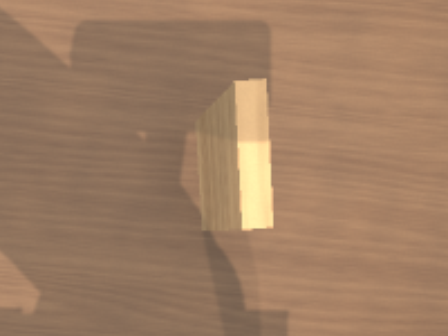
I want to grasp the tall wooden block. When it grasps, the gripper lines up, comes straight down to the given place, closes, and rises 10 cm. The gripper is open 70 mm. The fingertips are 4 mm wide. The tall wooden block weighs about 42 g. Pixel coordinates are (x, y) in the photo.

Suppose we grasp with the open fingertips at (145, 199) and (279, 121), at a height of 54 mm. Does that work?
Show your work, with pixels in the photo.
Way in: clear.
The fingers overlap it by 45 mm from their tips.
Width at the pads: 21 mm
Once gripped, the pads press on it head-on.
Weight: about 42 g
Center of mass: (229, 166), 7 mm horizontally from the middle of where it's gripped
The pads can hold that.
Answer: Yes
